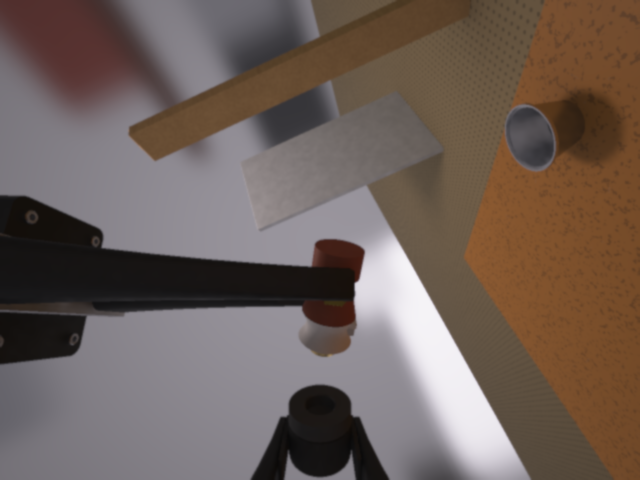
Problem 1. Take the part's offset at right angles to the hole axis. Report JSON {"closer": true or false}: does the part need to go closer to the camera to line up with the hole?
{"closer": false}

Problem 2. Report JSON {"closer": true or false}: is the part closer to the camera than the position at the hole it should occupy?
{"closer": true}

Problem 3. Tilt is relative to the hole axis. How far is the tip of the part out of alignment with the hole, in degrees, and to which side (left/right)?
8.0 degrees, left

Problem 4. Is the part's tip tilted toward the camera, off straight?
No.

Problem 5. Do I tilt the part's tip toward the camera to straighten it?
Yes.

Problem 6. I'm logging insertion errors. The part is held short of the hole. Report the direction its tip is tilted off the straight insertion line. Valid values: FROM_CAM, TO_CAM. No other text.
FROM_CAM

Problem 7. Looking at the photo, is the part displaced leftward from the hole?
No

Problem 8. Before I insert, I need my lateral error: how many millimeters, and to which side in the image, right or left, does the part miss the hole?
1.2 mm, right

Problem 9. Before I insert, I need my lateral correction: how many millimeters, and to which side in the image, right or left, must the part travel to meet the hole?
1.2 mm, left
